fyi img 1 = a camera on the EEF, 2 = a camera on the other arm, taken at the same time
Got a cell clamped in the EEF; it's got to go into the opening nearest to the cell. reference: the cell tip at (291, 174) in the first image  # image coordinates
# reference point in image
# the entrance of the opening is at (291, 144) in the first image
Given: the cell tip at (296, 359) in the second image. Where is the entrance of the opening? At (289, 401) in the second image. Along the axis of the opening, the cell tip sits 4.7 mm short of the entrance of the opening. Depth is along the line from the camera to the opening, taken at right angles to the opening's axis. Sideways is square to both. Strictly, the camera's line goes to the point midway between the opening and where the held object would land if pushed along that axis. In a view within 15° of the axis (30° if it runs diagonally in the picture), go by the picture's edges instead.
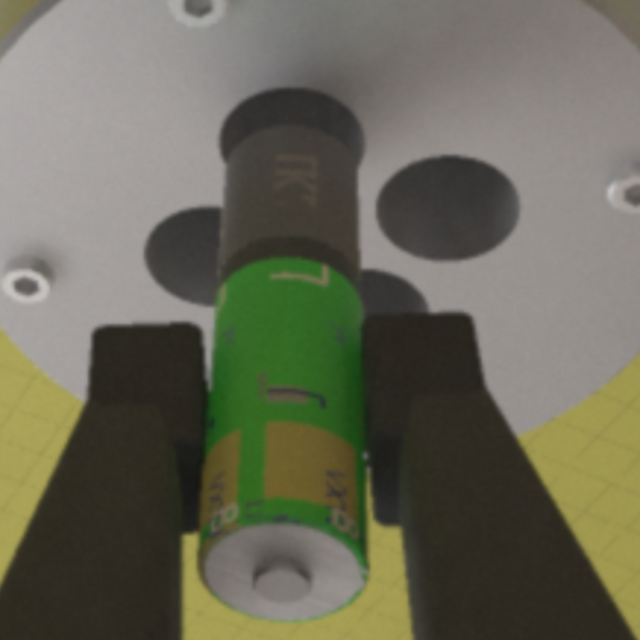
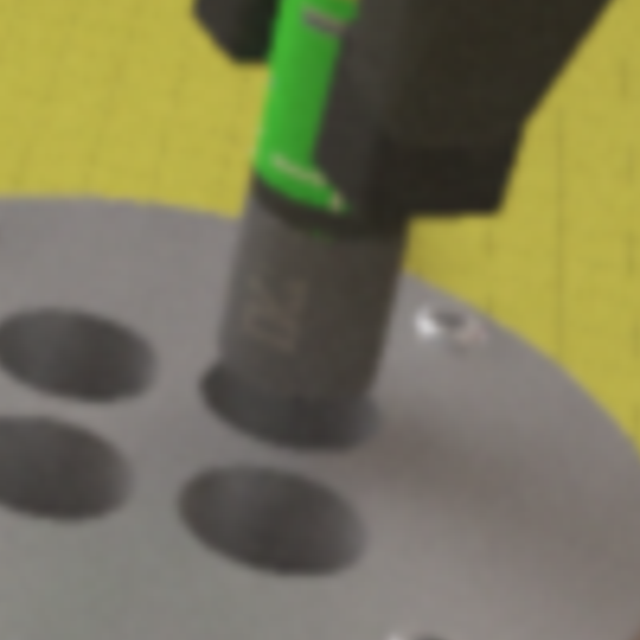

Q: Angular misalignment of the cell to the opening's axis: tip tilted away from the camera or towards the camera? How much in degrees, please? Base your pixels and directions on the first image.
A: 0°

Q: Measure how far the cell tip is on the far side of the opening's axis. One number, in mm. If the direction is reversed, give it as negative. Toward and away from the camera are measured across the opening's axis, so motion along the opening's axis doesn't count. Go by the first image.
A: 0

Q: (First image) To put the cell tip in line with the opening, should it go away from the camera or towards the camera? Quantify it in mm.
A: 0 mm
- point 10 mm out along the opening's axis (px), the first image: (290, 206)
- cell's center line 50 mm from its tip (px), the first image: (282, 573)
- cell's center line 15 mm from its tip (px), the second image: (326, 220)
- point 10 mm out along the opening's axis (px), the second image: (309, 310)
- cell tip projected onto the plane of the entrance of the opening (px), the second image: (287, 401)
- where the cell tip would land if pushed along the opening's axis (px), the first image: (292, 146)

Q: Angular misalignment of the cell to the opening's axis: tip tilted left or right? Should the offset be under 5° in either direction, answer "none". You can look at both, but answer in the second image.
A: none
